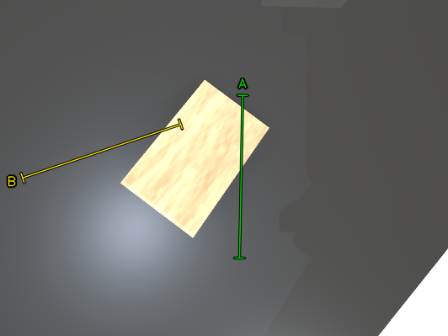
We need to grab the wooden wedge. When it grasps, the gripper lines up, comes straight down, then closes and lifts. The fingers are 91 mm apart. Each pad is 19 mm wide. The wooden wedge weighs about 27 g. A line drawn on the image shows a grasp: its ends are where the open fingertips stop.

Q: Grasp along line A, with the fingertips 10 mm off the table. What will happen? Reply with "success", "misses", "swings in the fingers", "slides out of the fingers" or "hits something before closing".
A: slides out of the fingers
